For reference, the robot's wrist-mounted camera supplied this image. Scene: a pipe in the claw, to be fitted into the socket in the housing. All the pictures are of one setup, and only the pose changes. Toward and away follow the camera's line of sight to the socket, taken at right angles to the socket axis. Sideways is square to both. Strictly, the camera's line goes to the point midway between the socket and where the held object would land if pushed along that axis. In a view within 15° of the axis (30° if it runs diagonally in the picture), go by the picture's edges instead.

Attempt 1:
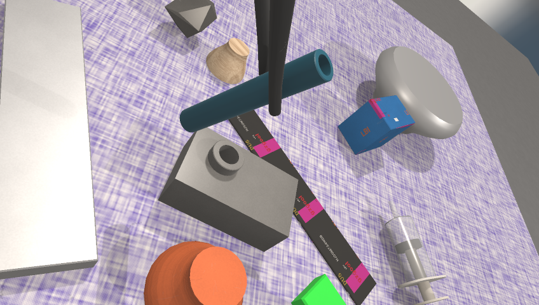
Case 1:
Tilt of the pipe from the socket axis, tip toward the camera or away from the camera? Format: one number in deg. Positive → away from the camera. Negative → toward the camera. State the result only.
5
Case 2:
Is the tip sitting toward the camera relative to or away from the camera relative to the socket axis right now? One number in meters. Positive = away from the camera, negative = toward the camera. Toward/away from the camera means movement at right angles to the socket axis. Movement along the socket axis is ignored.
-0.0206
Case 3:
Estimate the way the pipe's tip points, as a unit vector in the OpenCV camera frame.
[-0.75, 0.20, 0.64]

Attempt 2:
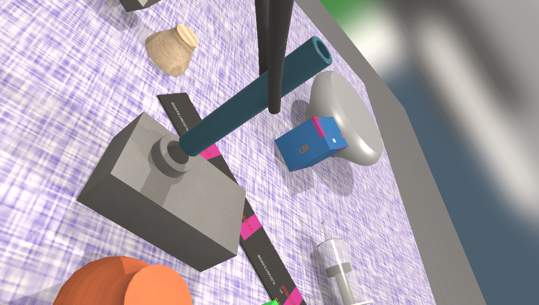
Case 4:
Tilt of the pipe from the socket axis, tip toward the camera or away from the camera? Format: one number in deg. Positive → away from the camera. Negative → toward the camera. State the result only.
4
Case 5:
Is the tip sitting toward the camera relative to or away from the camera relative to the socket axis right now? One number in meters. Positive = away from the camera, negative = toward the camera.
-0.0004
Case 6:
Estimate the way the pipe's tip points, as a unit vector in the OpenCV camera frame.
[-0.73, 0.43, 0.53]

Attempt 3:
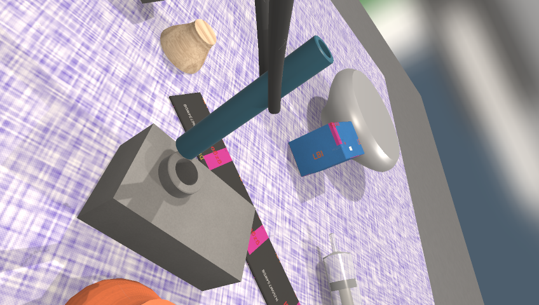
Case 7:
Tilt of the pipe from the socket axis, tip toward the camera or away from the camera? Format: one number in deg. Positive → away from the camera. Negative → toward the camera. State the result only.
-3
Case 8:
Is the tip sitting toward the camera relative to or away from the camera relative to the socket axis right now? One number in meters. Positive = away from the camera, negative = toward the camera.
0.0063
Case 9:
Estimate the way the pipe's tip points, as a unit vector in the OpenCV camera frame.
[-0.75, 0.46, 0.47]
